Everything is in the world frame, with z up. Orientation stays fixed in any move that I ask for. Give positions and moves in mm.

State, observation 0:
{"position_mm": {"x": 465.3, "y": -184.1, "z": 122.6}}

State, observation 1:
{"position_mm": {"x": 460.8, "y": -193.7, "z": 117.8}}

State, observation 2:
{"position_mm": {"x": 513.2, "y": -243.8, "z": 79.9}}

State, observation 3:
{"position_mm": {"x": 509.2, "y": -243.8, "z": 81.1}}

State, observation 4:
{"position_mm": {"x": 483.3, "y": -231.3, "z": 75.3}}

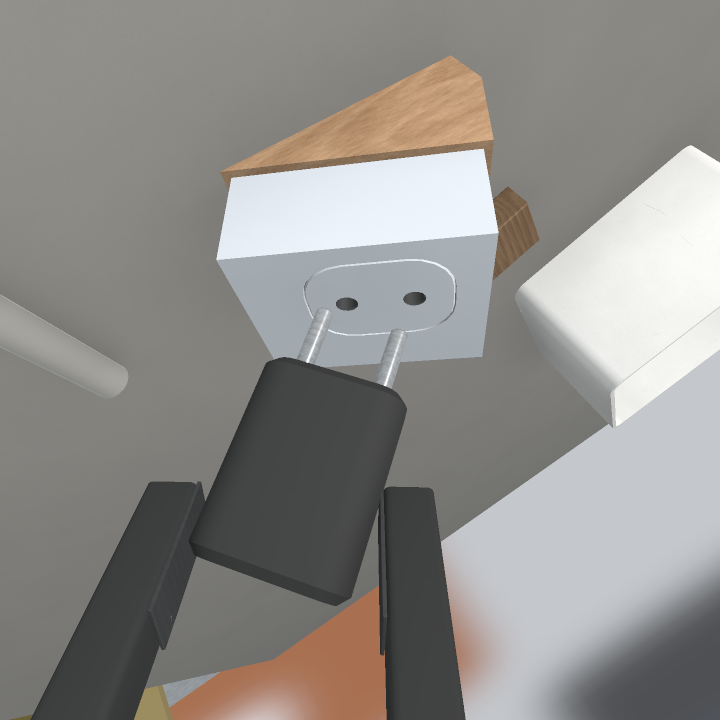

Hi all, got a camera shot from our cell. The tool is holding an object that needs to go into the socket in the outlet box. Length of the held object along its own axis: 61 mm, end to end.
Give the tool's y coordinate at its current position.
-231.3 mm
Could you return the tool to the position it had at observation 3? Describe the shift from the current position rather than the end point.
{"x": 25.9, "y": -12.5, "z": 5.8}
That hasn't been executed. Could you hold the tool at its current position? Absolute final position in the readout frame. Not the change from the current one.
{"x": 483.3, "y": -231.3, "z": 75.3}
